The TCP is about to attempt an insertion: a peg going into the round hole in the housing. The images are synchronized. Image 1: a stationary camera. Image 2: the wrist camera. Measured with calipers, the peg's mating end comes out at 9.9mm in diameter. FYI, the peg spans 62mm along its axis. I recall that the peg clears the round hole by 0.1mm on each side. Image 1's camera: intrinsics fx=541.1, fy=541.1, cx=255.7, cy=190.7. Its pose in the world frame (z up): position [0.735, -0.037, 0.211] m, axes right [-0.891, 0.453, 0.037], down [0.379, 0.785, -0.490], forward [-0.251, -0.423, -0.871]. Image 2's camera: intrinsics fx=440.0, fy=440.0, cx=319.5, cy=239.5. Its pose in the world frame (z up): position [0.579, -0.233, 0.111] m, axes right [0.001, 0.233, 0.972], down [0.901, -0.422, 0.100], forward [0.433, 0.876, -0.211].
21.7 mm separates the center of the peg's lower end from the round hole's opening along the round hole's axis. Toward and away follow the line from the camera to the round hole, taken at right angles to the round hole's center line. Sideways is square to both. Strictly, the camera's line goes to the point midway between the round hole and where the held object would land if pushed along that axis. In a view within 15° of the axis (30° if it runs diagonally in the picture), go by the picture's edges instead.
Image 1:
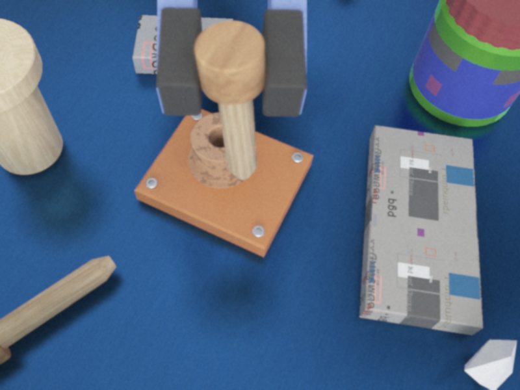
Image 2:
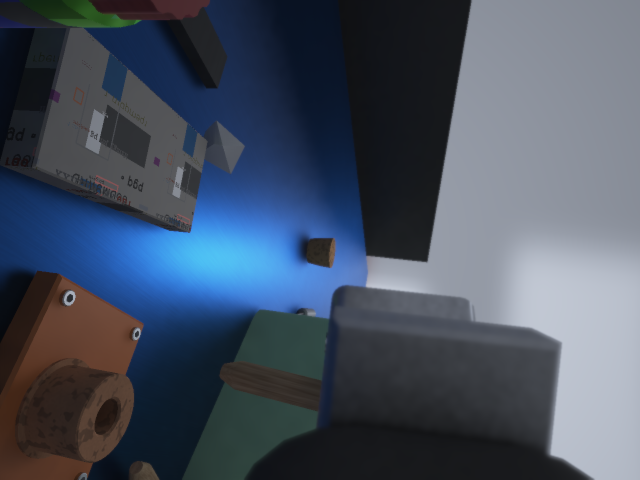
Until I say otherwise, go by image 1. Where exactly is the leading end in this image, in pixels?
[243, 173]
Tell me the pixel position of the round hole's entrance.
[220, 136]
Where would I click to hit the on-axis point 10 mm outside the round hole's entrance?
[220, 121]
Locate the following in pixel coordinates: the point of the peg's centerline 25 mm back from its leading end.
[238, 131]
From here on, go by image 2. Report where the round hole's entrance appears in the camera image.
[108, 417]
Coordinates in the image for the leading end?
[223, 371]
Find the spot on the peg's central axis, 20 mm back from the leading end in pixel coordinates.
[276, 384]
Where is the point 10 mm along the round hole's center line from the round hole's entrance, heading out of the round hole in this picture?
[138, 423]
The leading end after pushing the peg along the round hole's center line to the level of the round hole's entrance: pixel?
[168, 361]
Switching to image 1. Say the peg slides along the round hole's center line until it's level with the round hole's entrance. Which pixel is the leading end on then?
[242, 202]
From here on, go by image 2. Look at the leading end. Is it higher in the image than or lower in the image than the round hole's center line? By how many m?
0.0200 m higher
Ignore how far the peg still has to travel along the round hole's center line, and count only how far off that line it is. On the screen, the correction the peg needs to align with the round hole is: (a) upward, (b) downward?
(b) downward
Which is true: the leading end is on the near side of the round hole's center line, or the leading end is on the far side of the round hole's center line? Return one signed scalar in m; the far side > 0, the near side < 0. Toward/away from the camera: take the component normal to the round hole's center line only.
+0.0251
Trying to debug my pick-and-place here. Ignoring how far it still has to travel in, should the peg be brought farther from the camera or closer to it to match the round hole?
Closer
